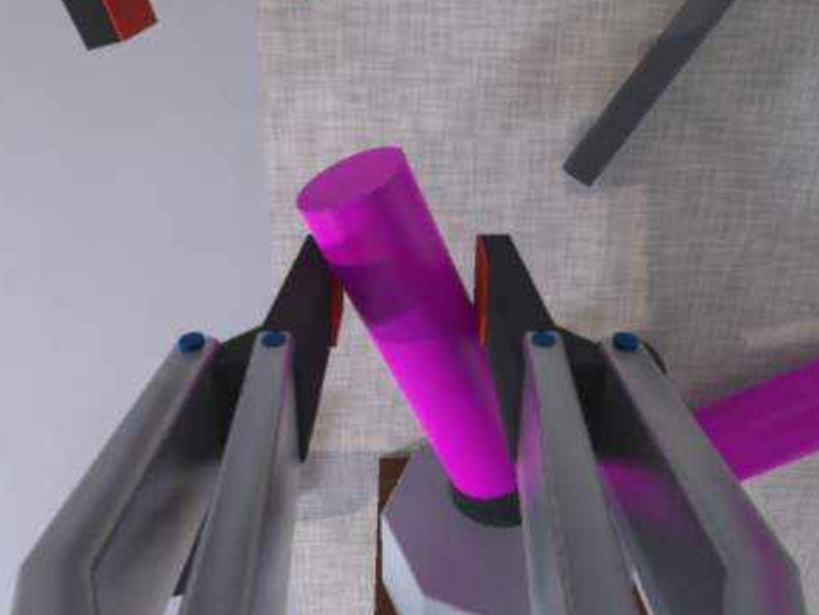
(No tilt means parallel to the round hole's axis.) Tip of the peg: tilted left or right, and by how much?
Right by 21°
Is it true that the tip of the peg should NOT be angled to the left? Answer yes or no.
no
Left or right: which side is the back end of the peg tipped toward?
Left
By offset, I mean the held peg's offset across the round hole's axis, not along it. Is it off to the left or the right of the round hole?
left
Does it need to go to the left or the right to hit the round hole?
right
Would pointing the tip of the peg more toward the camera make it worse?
No
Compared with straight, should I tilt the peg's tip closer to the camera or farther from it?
Closer to the camera.
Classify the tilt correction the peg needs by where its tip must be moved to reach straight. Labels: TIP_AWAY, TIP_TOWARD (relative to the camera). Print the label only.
TIP_TOWARD
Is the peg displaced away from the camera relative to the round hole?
No
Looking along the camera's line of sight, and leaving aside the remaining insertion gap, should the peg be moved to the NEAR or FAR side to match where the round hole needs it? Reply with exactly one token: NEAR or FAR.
FAR
